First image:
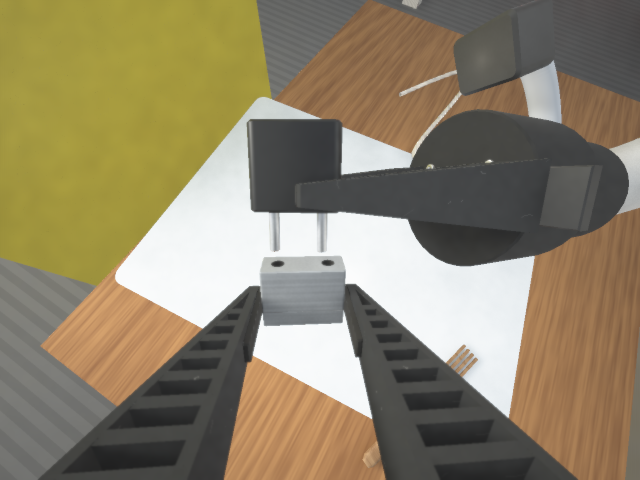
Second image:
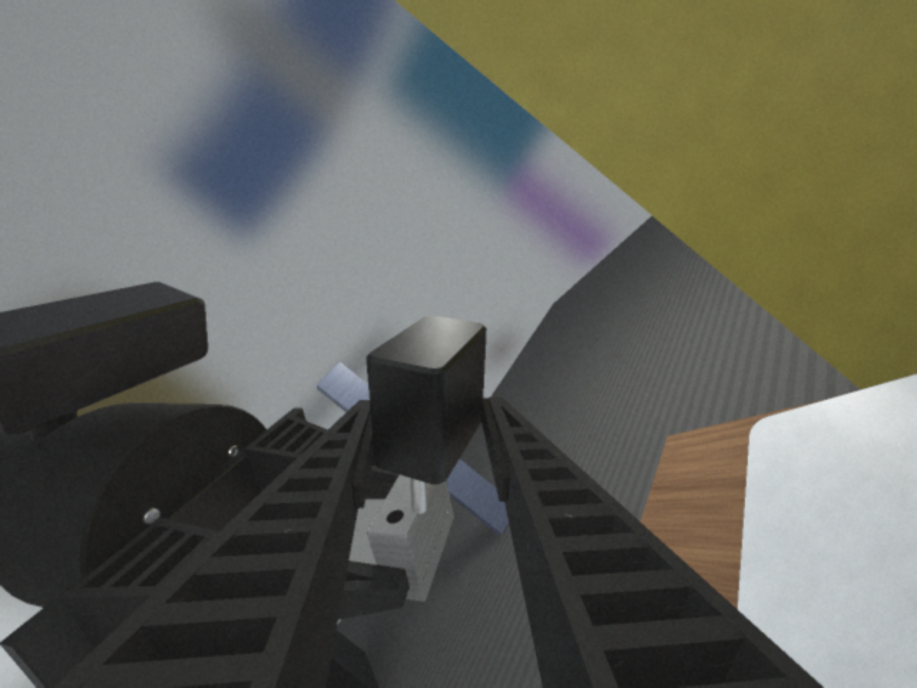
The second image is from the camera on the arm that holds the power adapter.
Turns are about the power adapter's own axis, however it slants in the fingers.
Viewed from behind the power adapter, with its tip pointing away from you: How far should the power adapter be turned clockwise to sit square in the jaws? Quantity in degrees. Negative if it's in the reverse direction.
-26
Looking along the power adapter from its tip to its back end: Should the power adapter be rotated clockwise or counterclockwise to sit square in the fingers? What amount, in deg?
Clockwise, 26°
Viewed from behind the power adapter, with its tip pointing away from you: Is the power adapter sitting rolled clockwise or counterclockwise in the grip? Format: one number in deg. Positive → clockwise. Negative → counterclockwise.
26
